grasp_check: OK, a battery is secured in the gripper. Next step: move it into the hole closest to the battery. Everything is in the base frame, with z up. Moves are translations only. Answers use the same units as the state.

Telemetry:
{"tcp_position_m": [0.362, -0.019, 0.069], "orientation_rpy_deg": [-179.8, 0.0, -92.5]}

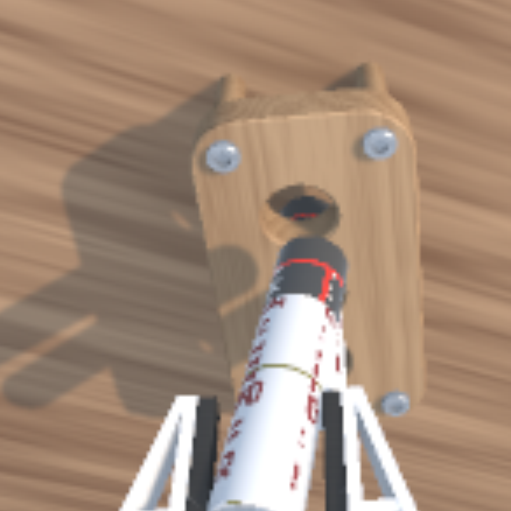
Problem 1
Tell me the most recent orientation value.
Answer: [-179.8, 0.0, -92.5]
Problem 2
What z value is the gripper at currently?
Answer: 0.069 m
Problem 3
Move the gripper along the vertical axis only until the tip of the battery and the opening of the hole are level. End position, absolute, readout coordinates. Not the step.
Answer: [0.362, -0.019, 0.060]
